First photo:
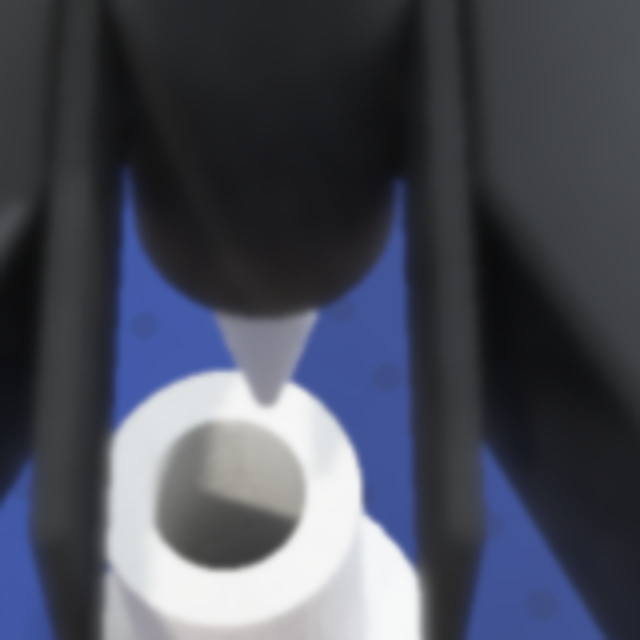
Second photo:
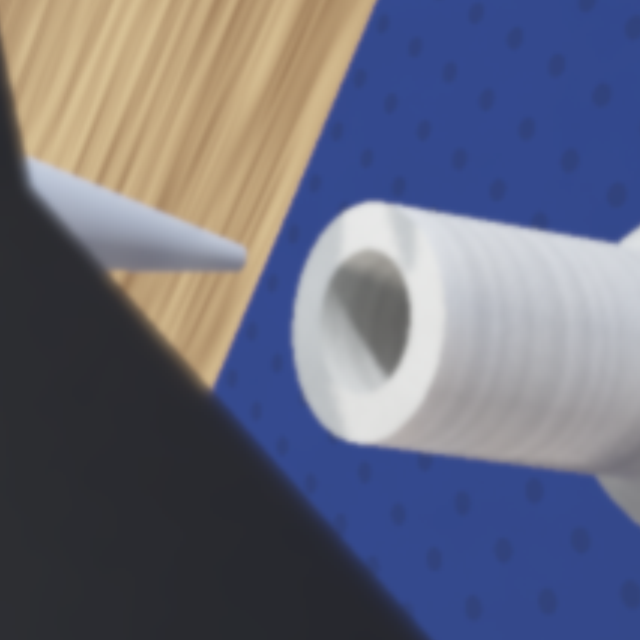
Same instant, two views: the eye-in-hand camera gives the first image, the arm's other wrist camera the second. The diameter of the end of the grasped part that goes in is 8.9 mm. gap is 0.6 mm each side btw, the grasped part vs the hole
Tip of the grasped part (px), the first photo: (266, 395)
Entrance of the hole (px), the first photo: (227, 493)
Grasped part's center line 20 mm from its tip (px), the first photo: (264, 225)
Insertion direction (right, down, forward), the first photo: [0.06, 0.60, 0.80]
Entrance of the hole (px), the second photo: (363, 320)
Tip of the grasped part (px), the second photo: (238, 258)
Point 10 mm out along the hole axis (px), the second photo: (235, 300)
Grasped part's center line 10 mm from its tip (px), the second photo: (106, 231)
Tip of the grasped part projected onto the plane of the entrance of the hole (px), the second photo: (385, 283)
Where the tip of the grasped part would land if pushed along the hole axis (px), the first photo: (277, 472)

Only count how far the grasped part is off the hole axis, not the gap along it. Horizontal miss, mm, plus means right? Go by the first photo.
3.3 mm

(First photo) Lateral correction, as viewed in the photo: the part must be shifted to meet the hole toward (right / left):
Left

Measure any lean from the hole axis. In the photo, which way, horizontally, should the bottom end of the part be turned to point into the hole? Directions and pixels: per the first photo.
Right

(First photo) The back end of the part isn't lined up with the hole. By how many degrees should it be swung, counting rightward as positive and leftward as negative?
-3°

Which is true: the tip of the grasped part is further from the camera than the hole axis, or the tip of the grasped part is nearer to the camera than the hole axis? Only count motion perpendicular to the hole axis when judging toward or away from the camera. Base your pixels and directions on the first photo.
Further

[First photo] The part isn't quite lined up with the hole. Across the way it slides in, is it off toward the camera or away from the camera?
away
